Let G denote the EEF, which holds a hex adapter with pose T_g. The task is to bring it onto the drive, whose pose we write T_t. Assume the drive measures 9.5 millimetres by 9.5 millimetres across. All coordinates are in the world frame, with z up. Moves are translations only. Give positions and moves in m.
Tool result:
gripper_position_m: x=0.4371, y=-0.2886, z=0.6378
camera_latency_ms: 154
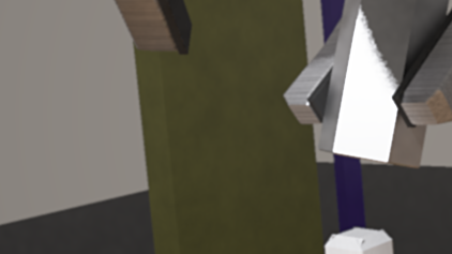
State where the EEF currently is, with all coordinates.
x=0.4371, y=-0.2886, z=0.6378
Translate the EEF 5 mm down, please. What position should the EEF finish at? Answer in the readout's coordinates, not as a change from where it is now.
x=0.4371, y=-0.2886, z=0.6328
